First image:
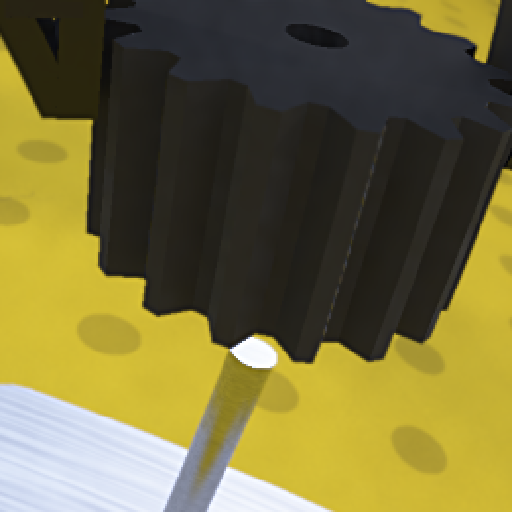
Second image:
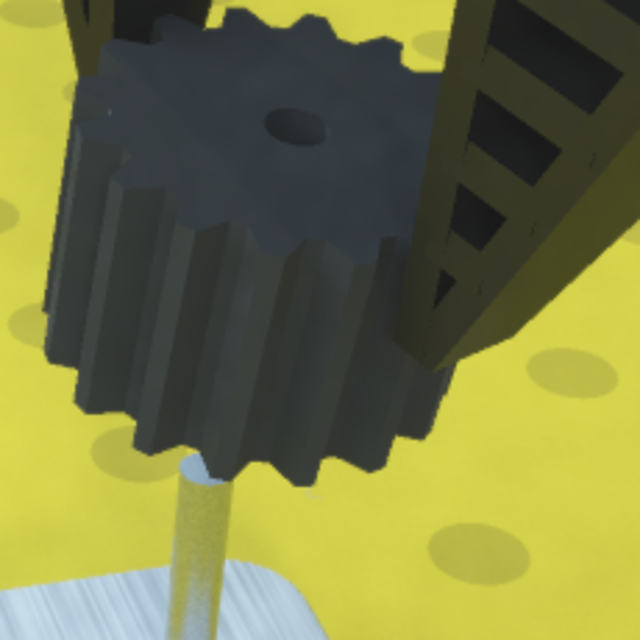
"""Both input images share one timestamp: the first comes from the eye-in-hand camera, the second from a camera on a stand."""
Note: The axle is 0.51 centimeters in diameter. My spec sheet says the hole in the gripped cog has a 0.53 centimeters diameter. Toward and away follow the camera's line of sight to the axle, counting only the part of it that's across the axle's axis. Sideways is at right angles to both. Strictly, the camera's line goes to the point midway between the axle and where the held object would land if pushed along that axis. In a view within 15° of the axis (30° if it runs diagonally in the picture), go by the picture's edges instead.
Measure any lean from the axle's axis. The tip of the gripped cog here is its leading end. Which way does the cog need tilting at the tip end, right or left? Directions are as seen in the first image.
Left
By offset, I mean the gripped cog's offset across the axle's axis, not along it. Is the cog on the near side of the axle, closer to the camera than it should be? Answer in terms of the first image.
Yes
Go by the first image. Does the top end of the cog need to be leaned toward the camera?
No
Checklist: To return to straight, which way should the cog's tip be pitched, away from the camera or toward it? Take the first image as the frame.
The tip should be pitched 3° toward the camera.
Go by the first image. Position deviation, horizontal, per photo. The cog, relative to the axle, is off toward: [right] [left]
Left
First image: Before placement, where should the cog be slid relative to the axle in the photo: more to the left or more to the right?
It should be slid more to the right.
